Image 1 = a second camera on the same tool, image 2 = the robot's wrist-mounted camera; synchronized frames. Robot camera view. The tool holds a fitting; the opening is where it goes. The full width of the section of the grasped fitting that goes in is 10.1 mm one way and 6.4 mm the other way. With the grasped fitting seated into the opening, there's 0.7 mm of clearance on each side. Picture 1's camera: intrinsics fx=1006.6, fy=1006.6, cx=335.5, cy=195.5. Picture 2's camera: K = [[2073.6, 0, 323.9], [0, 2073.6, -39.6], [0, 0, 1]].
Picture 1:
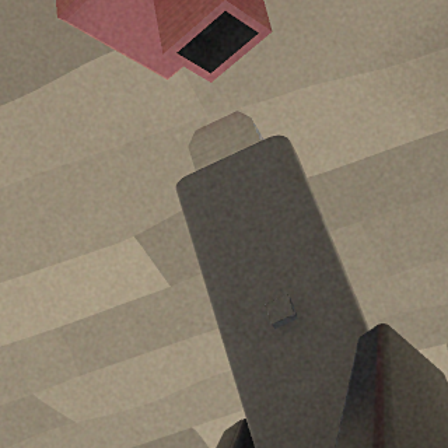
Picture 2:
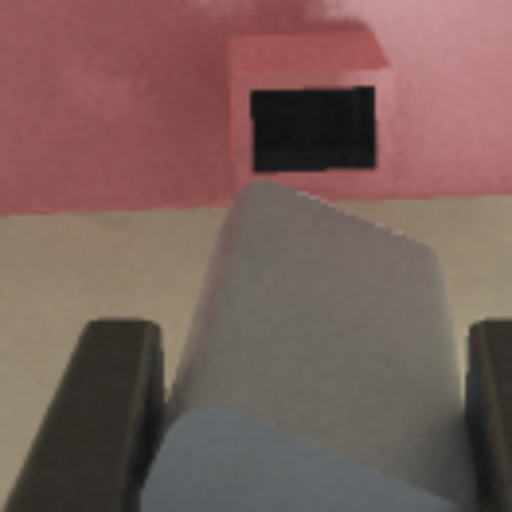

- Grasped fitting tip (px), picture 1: (221, 129)
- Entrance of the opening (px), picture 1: (217, 43)
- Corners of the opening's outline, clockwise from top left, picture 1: (176, 53), (225, 10), (259, 33), (210, 73)
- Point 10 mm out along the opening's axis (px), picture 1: (227, 86)
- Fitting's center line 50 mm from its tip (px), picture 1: (328, 424)
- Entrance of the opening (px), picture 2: (314, 130)
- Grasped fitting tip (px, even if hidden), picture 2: (330, 236)
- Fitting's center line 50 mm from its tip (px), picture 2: (316, 440)
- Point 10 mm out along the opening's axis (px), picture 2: (321, 157)
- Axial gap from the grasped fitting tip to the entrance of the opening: 21.2 mm
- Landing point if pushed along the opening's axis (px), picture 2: (314, 170)
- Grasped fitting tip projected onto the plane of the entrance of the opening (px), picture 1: (201, 32)
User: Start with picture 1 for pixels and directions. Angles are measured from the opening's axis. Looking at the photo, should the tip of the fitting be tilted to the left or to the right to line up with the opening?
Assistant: To the right.
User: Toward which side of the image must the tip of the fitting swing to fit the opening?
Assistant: Right
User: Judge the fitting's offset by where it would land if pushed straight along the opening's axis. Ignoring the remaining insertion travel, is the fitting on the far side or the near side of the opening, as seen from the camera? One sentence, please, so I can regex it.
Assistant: It is on the near side.
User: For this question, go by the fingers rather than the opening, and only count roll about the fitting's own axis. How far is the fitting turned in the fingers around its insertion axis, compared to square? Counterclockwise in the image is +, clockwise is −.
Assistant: -23°
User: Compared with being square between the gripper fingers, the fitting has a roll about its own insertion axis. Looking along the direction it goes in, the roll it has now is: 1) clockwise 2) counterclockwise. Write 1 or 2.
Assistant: 1
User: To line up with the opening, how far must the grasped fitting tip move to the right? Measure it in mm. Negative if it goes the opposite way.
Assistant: 2.2
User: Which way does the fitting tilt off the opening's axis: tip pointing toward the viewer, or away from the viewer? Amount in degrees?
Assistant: Away, 1 degree
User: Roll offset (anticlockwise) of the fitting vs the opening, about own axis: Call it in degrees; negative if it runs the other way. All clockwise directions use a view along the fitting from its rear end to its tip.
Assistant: -24
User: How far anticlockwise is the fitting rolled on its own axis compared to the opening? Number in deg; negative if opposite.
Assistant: -24
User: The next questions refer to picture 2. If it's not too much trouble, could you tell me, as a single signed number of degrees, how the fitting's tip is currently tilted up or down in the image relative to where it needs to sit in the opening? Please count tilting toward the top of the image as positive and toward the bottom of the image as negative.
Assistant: -3°
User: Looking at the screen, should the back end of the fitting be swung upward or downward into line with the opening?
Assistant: downward
